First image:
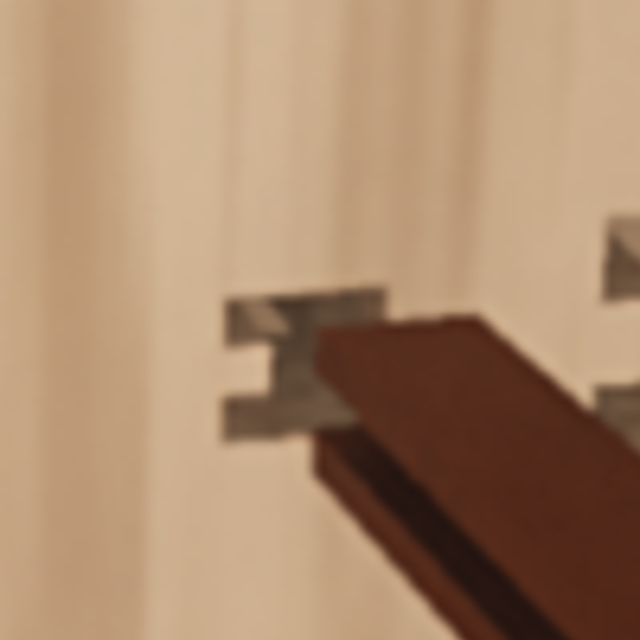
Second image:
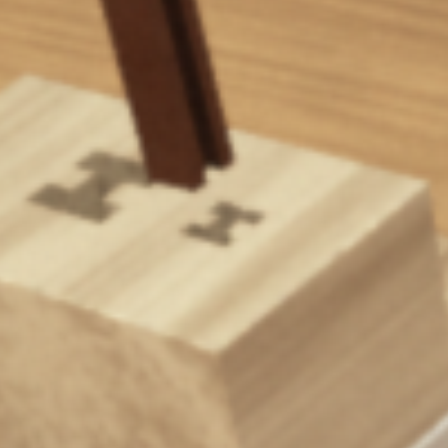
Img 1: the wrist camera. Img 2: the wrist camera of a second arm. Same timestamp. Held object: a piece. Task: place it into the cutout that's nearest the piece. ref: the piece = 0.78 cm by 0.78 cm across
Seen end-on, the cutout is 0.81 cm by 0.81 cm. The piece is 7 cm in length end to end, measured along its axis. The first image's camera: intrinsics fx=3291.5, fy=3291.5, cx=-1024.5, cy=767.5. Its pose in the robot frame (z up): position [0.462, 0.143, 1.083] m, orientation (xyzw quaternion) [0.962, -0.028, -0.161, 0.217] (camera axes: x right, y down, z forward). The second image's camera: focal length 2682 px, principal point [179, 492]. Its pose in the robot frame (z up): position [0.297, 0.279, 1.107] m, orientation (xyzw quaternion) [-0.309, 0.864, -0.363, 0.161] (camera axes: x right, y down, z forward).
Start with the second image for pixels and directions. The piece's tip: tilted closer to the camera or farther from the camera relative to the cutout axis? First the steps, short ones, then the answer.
Tip at [192, 173]
20 mm back along its center line: [154, 25]
If it were straight, that would be at [161, 27]
The difference has a component of 3.7 px farther from the camera
At about 3.8 px/mm, that's 3.7 / 3.8 = 1.0 mm
Its tail end leans asin(1.0 / 20) = 3° that way, so its tip points closer to the camera
Final answer: closer
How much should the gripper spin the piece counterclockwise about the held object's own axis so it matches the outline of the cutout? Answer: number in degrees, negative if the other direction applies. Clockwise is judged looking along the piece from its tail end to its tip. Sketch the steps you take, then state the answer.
Across its tip, its midline runs from [172, 189] to [213, 158]
Matched to the cutout, that would run from [172, 189] to [213, 158]
So it's rolled about 0°
Final answer: 0
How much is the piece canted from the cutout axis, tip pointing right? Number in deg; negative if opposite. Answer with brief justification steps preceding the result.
Tip at [192, 173]
20 mm back along its center line: [154, 25]
If it were straight, that would be at [161, 27]
The difference has a component of 6.6 px left
At about 8.49 px/mm, that's 6.6 / 8.49 = 0.8 mm
Its tail end leans asin(0.8 / 20) = 2° that way, so its tip points right
Final answer: 2
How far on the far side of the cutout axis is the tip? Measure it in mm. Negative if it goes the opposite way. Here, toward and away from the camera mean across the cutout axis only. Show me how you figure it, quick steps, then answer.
The second image: tip at [192, 173], cutout at [223, 223]
The first image: tip at [390, 391], cutout at [303, 367]
Let g be the gap along the axis, d the offset away from the second image's camera, and s the offset to the right in the second image
s ≈ -2.4 mm
In the second image it looks 6.6 mm out along the axis: 0.86 g + 0.51 d = 6.6
In the first image it looks 3.5 mm out along the axis: 0.39 g + 0.9 d + 0.2 s = 3.5
Solving: g = 6.8 mm, d = 1.5 mm
Final answer: 1.5
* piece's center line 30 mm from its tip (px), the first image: [618, 616]
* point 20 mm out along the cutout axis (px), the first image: [401, 499]
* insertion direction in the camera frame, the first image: [0.13, -0.42, 0.90]
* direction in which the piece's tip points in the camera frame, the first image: [0.07, -0.42, 0.90]
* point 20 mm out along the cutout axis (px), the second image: [193, 80]
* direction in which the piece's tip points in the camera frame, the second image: [0.23, 0.81, 0.54]
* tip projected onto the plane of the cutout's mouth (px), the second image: [203, 221]
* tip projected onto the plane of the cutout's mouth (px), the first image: [357, 349]
